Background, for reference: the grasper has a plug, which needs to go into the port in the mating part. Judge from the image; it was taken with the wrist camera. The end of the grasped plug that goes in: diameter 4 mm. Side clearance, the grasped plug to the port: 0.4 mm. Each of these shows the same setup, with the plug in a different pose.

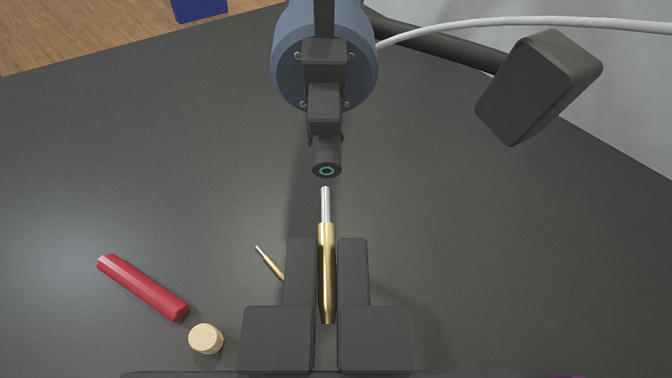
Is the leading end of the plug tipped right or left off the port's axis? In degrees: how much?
Left, 1°

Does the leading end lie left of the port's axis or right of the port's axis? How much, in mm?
Left, 1 mm

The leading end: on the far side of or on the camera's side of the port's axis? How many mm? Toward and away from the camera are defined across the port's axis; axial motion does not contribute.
Camera's side, 4 mm
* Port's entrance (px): (326, 170)
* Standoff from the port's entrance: 11 mm

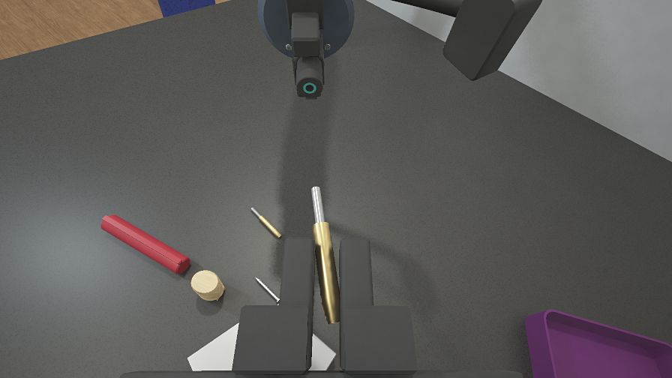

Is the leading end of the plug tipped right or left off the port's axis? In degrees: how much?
Left, 6°

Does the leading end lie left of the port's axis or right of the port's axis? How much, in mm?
Right, 2 mm
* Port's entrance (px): (309, 88)
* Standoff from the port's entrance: 63 mm

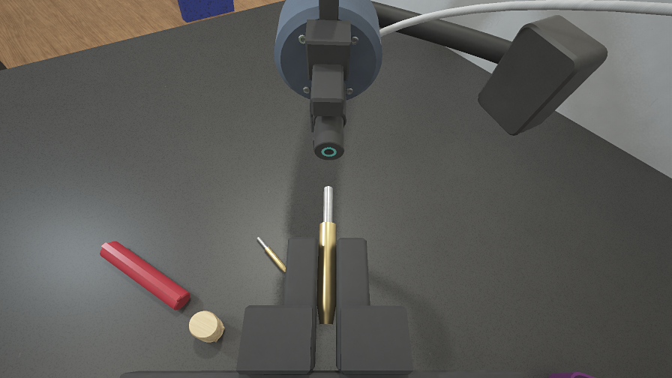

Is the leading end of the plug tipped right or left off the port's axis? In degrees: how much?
0°

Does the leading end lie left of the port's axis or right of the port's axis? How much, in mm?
0 mm

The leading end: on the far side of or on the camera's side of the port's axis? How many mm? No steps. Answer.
0 mm
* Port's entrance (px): (328, 152)
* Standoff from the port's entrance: 20 mm

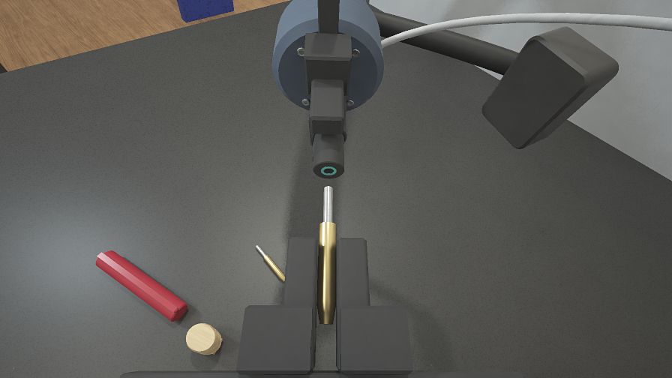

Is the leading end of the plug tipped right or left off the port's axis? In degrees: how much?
0°

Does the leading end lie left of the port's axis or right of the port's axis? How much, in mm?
0 mm

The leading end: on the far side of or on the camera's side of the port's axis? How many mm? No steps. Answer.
0 mm
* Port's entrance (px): (328, 171)
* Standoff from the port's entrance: 9 mm

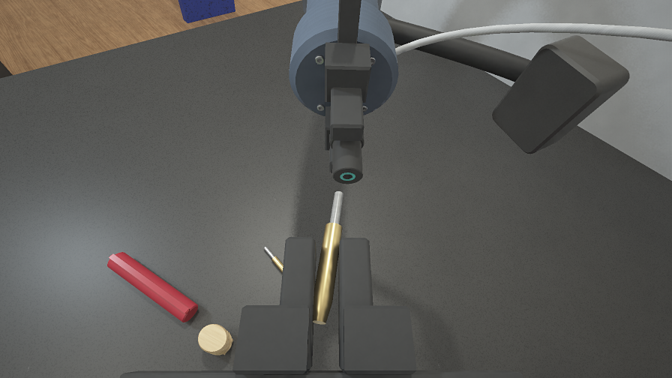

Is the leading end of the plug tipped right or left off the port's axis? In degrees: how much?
Right, 7°

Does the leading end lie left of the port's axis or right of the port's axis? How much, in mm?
Left, 4 mm

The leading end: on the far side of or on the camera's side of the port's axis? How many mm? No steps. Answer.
Camera's side, 1 mm
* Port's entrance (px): (347, 176)
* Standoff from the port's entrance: 9 mm

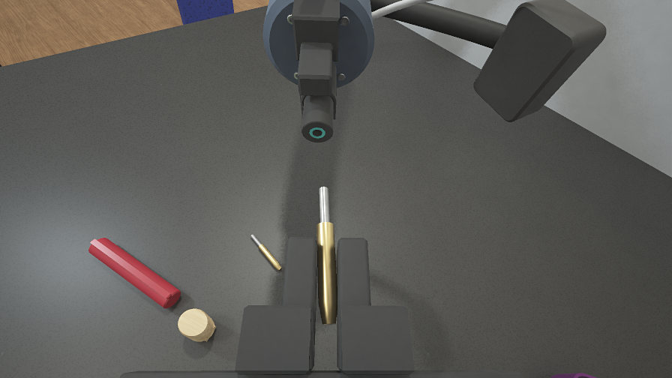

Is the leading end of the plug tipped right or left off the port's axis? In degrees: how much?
Left, 3°

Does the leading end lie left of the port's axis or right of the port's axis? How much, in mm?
Right, 4 mm

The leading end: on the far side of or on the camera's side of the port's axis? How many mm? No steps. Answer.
Far side, 9 mm
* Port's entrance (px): (317, 133)
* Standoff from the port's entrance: 24 mm

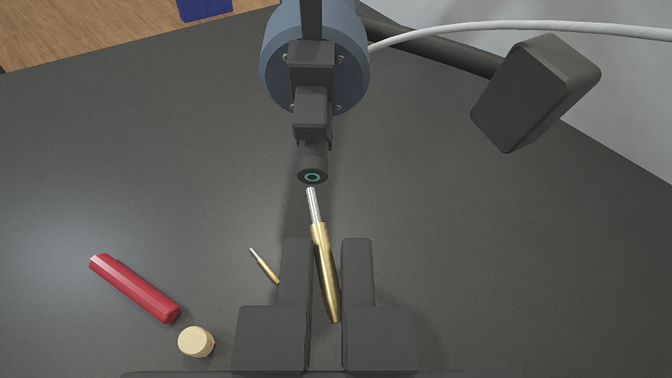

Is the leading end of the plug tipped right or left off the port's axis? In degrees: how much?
Left, 13°

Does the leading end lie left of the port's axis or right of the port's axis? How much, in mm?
Left, 1 mm

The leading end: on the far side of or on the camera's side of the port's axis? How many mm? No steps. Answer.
Camera's side, 2 mm
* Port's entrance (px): (312, 177)
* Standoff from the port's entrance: 7 mm

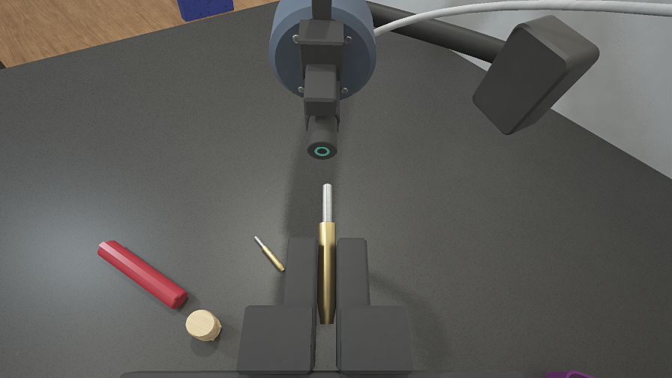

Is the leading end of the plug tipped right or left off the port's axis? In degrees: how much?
Left, 1°

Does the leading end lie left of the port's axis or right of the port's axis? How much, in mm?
Right, 3 mm

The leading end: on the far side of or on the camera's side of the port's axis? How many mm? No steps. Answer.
Camera's side, 3 mm
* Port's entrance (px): (322, 151)
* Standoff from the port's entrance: 20 mm
